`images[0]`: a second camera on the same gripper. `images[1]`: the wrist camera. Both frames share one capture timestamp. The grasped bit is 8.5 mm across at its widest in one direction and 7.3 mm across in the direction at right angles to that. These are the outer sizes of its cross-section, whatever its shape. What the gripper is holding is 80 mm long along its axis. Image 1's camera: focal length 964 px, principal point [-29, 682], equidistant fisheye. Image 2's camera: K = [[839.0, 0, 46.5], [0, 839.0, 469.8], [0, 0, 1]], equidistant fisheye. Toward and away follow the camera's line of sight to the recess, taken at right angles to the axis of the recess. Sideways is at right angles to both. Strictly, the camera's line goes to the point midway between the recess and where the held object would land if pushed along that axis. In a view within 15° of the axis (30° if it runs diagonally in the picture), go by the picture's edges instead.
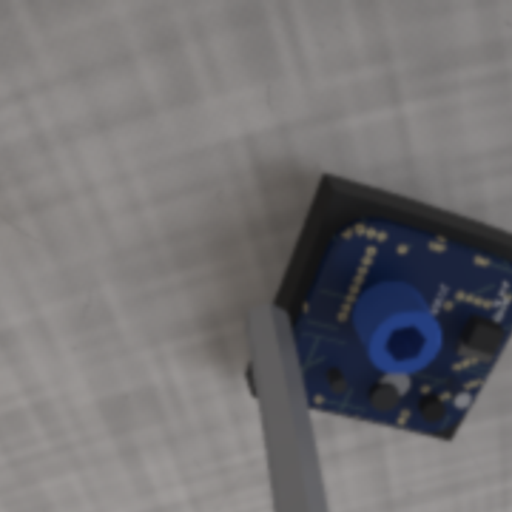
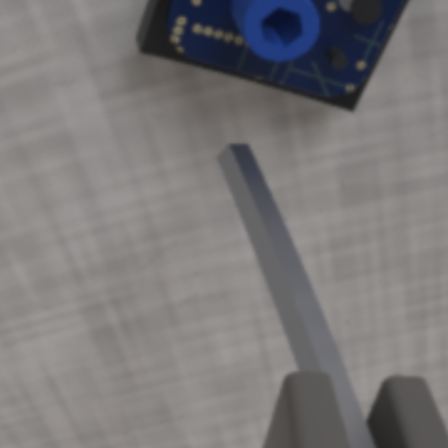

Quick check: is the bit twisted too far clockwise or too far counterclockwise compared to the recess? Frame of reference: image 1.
counterclockwise

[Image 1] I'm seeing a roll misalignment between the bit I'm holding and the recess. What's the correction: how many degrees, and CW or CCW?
12.8° CW

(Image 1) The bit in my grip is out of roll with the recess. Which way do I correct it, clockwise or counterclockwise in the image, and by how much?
Clockwise, by 12.8°.

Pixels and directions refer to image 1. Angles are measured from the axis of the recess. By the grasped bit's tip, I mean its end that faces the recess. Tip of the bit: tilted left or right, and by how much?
Right by 5.9°

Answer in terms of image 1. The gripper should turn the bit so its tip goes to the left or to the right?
So the tip goes to the left.

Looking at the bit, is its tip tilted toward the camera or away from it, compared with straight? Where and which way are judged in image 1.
toward

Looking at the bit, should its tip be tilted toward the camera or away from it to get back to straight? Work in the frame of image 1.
away

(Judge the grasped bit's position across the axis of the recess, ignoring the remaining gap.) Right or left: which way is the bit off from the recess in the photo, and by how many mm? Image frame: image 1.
Left, 23 mm

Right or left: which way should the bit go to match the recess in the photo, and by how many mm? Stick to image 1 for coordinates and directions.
Right, 23 mm

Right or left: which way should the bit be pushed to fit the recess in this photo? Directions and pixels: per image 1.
It should be pushed to the right.

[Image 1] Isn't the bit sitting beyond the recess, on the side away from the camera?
No
